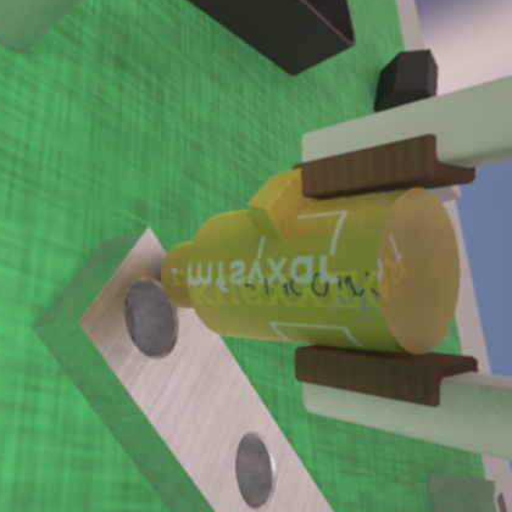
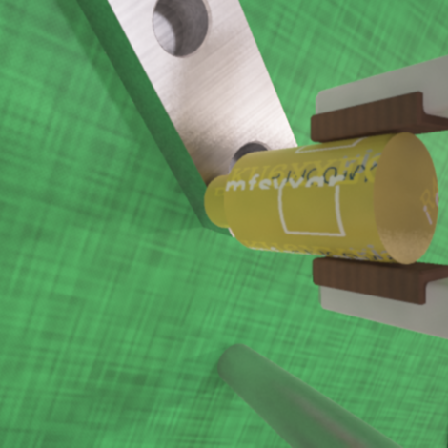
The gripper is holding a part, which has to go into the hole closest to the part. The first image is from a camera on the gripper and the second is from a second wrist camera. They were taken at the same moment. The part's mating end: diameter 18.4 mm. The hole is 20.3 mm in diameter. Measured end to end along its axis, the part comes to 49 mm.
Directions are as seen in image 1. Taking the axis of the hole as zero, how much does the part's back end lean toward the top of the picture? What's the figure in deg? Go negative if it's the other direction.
-9

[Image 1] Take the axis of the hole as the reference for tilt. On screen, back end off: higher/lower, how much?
Lower, 9°

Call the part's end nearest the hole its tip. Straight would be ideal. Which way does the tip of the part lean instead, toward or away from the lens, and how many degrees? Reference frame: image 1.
Away from the lens, 8°

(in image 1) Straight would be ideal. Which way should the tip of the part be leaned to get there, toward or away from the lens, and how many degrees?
Toward the lens, 8°
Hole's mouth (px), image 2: (252,171)
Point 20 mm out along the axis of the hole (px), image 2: (306,175)
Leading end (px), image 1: (183,275)
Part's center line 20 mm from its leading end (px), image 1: (256,273)
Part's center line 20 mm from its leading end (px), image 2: (279,200)
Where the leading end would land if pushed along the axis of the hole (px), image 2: (218,200)

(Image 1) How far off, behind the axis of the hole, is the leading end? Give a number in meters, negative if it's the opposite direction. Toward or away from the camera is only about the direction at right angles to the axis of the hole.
0.014

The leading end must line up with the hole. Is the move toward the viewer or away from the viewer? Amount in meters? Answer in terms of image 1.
0.014 m toward
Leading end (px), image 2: (222,201)
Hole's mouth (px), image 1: (152,317)

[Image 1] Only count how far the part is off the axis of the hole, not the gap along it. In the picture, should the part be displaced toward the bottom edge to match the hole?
Yes

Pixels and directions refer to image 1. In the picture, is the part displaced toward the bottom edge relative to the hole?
No
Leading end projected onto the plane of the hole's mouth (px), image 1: (177,276)

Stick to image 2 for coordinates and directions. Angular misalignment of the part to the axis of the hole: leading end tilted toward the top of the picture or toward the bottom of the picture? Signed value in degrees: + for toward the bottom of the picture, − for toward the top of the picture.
11

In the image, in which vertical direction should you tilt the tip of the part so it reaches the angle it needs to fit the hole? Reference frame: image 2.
Up
